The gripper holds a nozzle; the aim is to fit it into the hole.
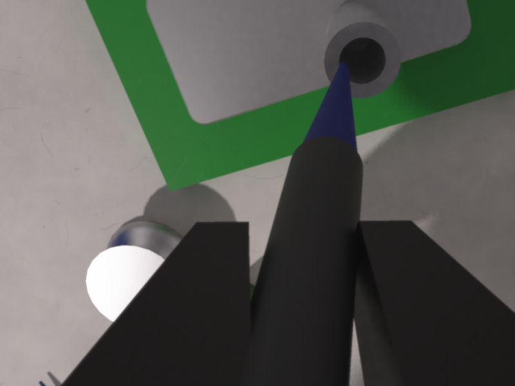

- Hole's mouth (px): (362, 61)
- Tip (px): (343, 66)
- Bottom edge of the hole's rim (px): (360, 83)
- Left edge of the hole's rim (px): (339, 60)
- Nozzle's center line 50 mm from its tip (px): (327, 161)
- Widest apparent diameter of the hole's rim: 48 px
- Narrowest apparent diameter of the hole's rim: 45 px
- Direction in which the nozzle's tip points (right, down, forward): [0.19, -0.54, 0.82]
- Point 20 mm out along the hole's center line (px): (366, 77)
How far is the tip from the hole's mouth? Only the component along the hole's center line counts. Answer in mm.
Unclear from nearly end-on: roughly 1 to 18 mm. A look from the side would help.
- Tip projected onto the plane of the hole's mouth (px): (343, 61)
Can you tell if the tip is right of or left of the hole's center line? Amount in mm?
Left, 5 mm
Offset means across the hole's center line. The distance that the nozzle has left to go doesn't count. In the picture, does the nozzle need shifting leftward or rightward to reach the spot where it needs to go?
It needs shifting rightward.
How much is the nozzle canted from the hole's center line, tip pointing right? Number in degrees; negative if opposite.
+4
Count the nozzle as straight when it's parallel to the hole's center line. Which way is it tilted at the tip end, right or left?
right
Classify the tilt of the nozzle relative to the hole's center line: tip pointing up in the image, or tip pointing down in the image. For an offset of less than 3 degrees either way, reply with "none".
Up
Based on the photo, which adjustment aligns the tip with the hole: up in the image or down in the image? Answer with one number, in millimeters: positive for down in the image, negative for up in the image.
0
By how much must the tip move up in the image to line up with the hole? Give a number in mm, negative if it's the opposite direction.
0
